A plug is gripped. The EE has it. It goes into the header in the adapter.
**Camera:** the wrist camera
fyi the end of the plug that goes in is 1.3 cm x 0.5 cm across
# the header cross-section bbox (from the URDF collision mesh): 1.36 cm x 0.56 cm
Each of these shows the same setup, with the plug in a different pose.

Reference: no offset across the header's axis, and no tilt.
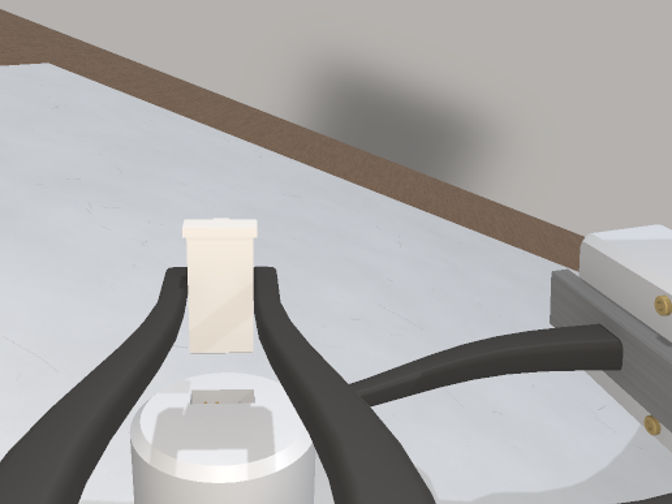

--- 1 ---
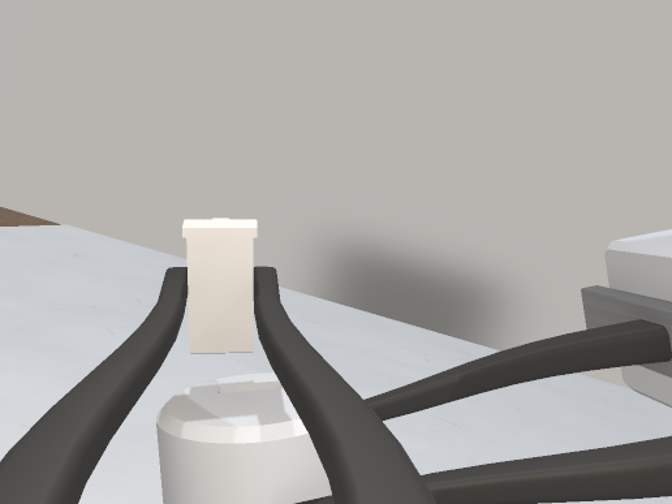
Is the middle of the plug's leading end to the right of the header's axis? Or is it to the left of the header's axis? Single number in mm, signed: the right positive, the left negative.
-6
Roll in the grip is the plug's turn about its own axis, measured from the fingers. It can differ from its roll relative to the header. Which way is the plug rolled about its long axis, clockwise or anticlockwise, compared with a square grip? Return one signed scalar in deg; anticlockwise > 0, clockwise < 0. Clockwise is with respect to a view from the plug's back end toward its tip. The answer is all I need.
0
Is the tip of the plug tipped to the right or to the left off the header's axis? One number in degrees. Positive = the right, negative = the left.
-4
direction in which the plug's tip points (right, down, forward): [-0.01, 0.95, 0.32]

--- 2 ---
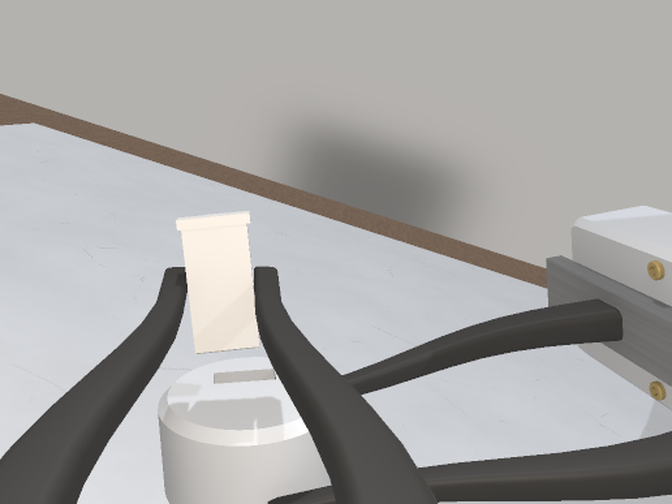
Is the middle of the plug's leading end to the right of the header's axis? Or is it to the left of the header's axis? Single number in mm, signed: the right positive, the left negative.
-3
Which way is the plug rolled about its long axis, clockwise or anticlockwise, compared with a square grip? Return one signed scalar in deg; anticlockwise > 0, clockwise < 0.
-1
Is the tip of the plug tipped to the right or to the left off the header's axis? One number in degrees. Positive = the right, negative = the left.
3
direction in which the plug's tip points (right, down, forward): [0.10, 0.99, 0.13]

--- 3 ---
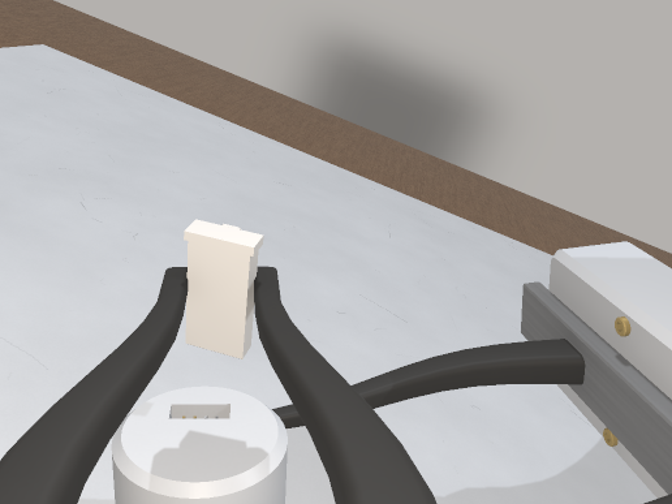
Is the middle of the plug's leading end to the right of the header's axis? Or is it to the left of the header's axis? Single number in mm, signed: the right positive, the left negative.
4
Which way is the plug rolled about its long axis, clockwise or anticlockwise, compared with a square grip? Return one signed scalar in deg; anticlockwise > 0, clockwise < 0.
-21
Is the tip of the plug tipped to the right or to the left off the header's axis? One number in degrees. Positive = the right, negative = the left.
-2
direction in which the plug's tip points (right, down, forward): [-0.08, 0.87, 0.48]

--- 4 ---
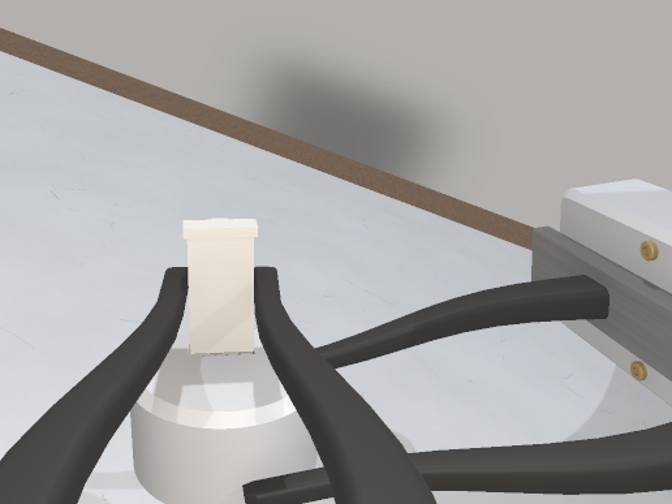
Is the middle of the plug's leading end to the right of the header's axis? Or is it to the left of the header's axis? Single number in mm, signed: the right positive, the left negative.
0
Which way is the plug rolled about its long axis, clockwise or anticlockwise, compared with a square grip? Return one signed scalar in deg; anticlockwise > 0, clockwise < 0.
4
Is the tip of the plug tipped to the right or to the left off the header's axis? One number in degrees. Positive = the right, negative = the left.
0
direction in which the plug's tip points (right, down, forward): [-0.01, 0.95, 0.32]

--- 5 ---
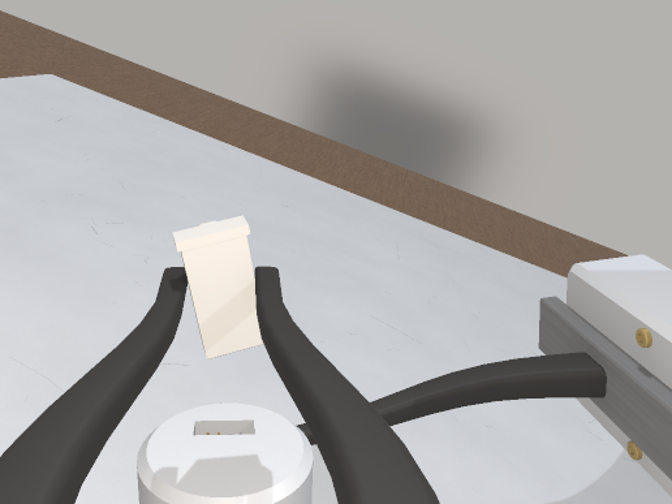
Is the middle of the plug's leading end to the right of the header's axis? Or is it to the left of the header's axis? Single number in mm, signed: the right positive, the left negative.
3
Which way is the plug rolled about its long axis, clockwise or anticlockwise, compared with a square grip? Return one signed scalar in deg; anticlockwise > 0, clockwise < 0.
11
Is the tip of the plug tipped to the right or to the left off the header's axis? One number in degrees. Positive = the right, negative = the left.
10
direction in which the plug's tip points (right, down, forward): [0.16, 0.90, 0.40]

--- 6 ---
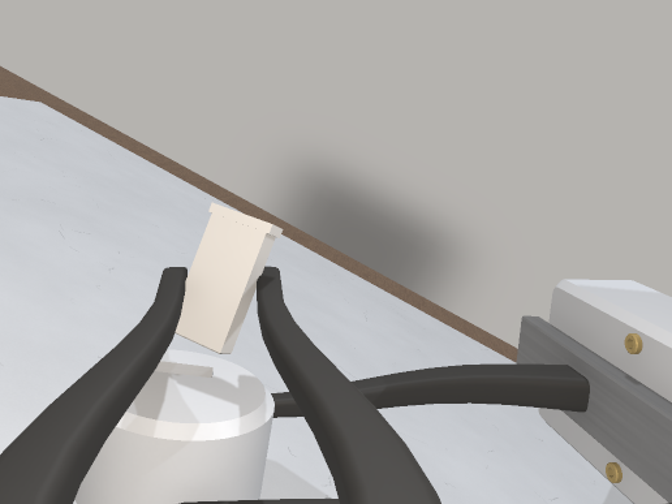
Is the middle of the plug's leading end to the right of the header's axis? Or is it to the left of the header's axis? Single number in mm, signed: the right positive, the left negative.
3
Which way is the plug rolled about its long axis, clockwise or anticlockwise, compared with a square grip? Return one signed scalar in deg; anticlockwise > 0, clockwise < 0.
-27
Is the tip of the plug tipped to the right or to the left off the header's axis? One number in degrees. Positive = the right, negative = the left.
-13
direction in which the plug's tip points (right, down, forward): [-0.36, 0.93, -0.03]

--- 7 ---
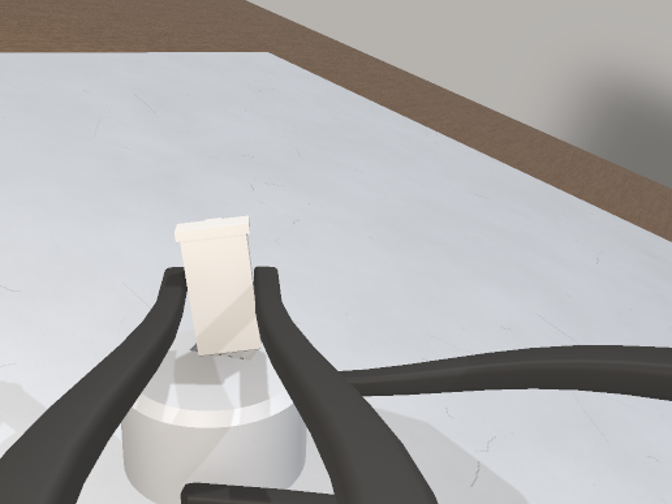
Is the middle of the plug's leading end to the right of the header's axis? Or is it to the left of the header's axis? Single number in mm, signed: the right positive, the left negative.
1
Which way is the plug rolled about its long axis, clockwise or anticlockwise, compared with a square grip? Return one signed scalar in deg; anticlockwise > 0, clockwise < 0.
-1
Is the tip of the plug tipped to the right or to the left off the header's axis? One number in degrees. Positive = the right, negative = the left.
7
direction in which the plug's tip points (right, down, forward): [0.11, 0.94, 0.32]
